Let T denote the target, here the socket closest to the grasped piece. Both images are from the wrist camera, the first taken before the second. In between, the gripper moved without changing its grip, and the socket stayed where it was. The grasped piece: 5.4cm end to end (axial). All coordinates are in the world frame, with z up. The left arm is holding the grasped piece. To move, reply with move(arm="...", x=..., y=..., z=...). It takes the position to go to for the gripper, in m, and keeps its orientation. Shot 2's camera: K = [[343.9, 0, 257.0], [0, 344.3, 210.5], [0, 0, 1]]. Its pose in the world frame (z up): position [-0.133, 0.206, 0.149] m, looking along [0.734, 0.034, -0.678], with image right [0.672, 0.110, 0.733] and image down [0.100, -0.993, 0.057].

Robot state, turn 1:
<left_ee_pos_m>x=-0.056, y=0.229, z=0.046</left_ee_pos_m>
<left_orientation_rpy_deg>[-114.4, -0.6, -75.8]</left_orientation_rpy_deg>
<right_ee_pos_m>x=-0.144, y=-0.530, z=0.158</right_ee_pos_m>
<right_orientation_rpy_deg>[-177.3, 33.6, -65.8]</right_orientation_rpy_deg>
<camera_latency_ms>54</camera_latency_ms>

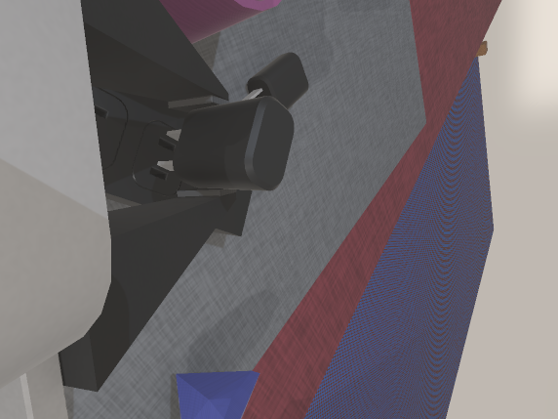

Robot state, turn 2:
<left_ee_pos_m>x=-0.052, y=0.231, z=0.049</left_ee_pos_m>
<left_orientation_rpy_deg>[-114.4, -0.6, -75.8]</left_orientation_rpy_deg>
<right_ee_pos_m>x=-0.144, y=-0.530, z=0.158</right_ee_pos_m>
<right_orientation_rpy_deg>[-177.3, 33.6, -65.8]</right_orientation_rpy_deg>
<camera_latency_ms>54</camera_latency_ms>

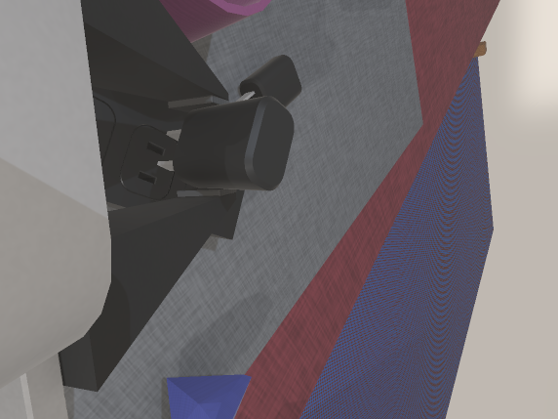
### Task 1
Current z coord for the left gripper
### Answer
0.049
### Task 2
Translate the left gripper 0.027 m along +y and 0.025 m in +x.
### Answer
move(arm="left", x=-0.027, y=0.258, z=0.049)
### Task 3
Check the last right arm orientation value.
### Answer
[-177.3, 33.6, -65.8]
